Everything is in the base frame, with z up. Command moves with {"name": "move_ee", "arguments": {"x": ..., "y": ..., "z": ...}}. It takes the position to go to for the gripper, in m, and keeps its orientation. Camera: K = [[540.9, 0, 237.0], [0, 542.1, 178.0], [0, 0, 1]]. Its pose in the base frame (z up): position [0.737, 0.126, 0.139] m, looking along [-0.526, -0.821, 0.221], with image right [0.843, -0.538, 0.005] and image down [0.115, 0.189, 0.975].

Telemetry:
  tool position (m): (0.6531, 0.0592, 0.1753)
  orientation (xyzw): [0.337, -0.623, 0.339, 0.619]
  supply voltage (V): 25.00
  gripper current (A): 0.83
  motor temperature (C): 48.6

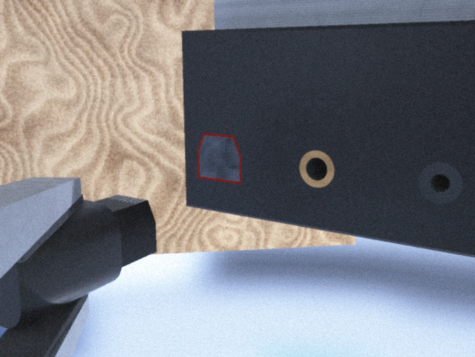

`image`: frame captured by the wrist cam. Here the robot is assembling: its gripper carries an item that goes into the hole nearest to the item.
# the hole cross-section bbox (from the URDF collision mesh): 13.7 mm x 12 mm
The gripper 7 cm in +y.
{"name": "move_ee", "arguments": {"x": 0.6531, "y": 0.1292, "z": 0.1753}}

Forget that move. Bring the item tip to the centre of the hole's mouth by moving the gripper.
{"name": "move_ee", "arguments": {"x": 0.6505, "y": 0.0219, "z": 0.1670}}

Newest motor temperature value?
48.6 C
